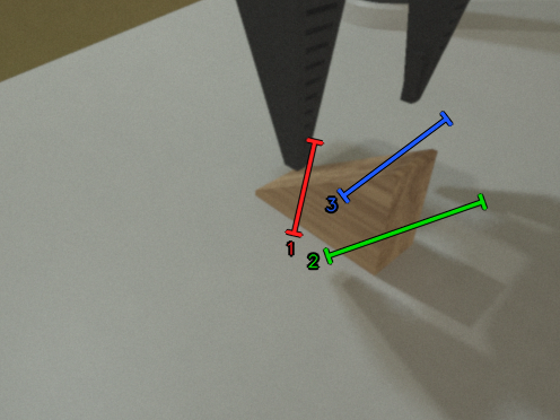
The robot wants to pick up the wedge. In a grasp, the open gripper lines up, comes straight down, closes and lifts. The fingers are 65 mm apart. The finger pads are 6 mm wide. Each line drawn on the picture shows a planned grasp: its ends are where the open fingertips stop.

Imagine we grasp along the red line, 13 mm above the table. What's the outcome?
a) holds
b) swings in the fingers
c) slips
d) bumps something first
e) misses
c
